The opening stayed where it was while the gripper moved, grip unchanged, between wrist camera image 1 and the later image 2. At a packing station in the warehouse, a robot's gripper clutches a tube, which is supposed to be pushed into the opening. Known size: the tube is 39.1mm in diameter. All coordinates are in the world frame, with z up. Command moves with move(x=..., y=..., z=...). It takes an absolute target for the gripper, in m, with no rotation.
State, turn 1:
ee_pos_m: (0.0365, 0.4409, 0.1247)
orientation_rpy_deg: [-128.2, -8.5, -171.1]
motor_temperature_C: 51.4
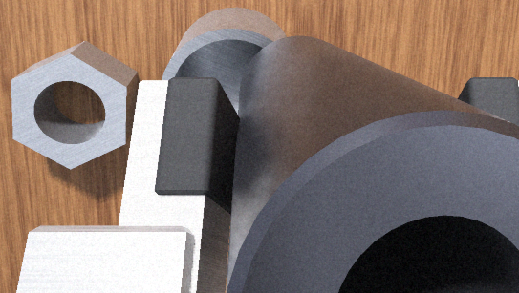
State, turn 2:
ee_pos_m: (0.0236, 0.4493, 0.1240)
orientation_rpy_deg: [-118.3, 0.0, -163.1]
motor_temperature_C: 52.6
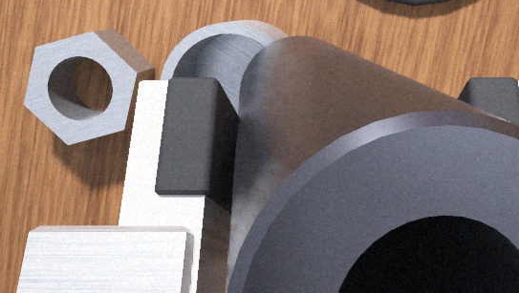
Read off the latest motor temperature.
52.6 C

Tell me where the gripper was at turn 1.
(0.0365, 0.4409, 0.1247)
